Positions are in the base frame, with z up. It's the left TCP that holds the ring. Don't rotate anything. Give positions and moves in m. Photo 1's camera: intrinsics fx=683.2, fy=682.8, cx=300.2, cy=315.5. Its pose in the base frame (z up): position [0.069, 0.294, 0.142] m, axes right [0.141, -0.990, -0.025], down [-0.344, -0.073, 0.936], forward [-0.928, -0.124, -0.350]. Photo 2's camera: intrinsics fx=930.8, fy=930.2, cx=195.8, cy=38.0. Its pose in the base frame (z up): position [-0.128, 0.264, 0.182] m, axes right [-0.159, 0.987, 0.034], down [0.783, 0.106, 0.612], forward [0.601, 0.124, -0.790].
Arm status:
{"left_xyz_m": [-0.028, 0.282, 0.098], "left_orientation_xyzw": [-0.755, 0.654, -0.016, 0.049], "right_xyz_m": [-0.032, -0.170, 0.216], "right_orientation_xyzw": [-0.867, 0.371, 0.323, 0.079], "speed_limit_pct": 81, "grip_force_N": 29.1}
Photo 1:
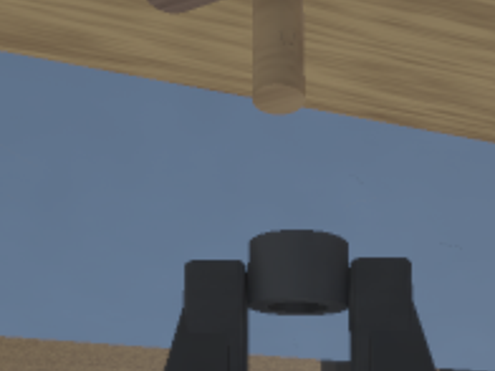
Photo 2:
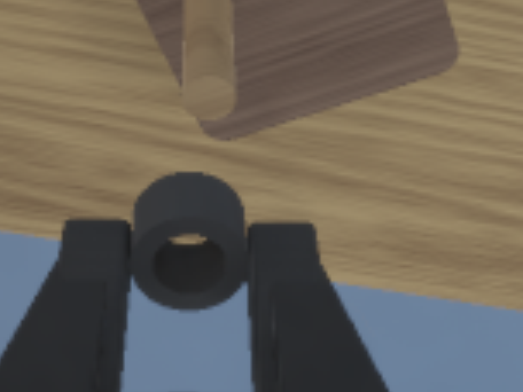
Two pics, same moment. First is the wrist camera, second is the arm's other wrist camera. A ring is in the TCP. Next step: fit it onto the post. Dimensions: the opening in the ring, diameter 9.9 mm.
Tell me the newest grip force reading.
29.1 N
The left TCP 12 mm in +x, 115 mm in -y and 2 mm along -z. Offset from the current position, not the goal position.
[0.012, -0.115, -0.002]
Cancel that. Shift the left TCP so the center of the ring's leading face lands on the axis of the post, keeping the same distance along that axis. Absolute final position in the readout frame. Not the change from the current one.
[-0.030, 0.285, 0.098]
